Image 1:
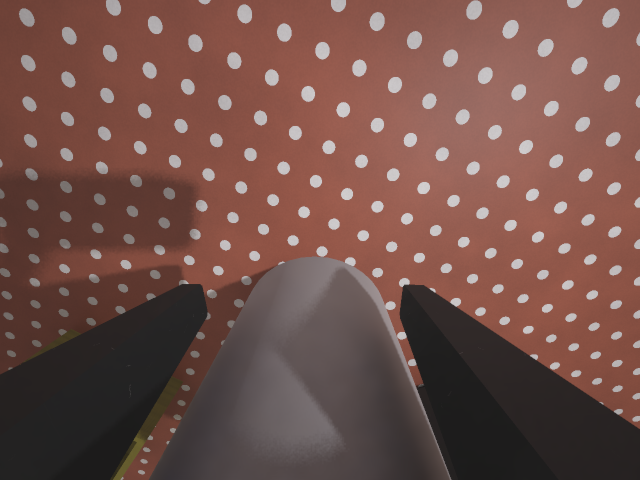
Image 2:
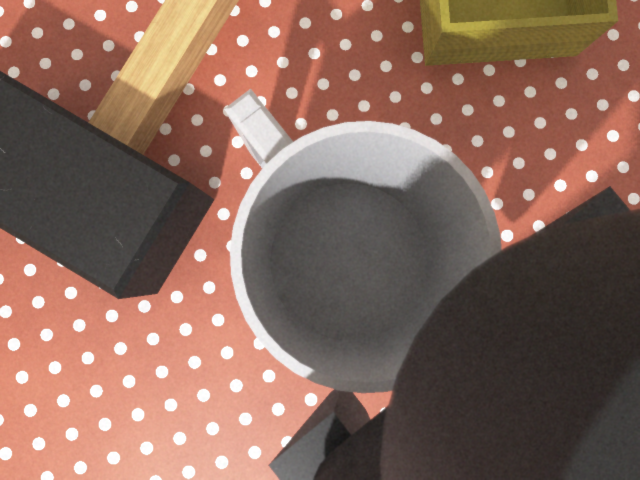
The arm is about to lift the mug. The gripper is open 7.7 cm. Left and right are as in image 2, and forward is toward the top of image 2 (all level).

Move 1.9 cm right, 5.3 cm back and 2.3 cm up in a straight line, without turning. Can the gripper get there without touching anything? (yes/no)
yes
